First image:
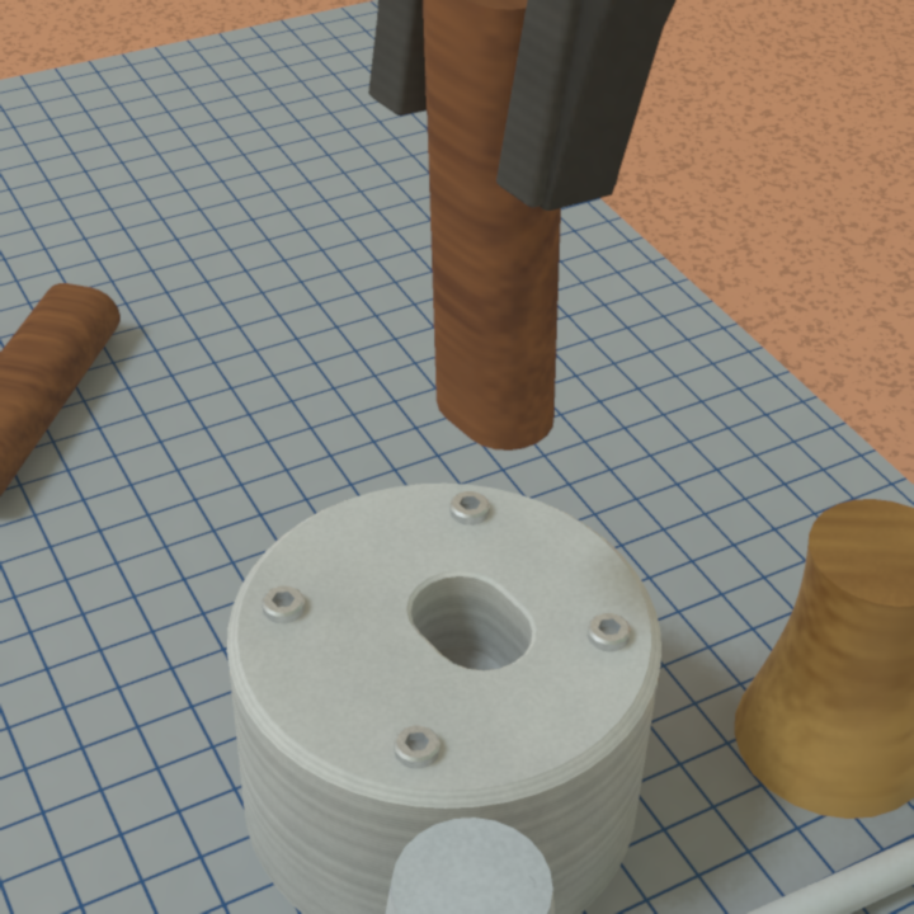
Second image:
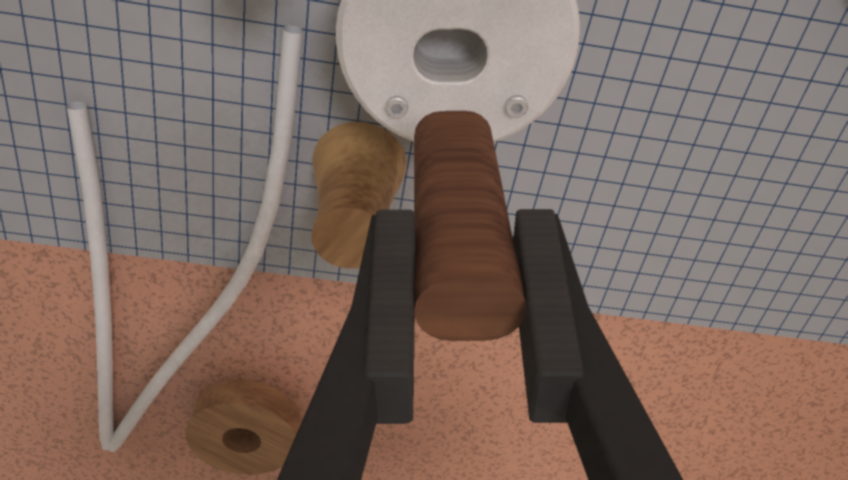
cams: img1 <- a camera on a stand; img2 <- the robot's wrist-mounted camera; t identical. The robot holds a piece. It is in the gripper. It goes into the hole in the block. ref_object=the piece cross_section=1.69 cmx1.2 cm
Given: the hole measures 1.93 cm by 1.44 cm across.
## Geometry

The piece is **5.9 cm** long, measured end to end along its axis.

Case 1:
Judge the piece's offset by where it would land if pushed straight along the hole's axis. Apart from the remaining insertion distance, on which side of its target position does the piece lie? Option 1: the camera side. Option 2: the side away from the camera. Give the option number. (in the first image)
2
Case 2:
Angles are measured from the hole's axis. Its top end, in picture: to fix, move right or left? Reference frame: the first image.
right
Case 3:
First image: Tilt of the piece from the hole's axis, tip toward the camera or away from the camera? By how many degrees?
Away, 1°
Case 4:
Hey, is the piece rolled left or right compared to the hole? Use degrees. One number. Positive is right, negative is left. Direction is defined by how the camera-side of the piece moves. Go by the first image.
0
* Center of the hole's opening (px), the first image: [471, 619]
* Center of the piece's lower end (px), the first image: [494, 409]
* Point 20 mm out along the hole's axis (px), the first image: [475, 518]
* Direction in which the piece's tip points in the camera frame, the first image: [0.02, 0.74, 0.67]
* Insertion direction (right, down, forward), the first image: [-0.02, 0.75, 0.66]
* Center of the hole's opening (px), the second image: [450, 57]
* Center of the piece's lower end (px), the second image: [452, 136]
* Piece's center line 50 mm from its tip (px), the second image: [466, 274]
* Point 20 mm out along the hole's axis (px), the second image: [452, 90]
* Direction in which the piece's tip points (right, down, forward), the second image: [-0.02, -0.56, 0.83]
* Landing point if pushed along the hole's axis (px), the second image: [448, 64]
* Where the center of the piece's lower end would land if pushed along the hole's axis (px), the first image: [484, 615]
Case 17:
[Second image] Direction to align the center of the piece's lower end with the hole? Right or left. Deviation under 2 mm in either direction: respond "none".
none
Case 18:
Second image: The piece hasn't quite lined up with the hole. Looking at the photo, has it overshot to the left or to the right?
It has overshot to the left.
